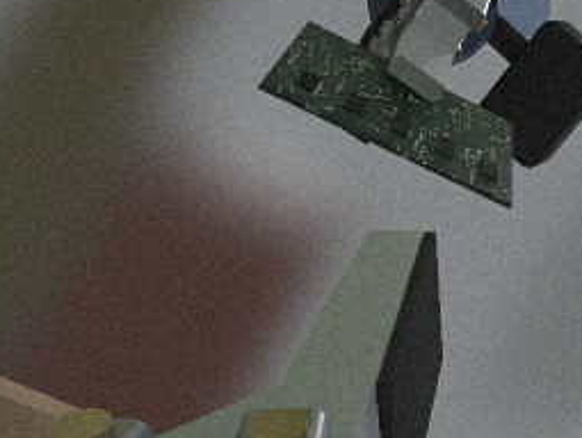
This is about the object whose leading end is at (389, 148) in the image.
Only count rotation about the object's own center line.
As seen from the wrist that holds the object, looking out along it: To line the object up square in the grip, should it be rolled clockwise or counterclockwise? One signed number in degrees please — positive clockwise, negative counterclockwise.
-9

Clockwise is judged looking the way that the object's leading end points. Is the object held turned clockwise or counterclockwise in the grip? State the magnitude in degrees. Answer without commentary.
9 degrees clockwise

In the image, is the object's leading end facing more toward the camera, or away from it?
toward

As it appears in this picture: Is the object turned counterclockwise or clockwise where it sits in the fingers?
counterclockwise
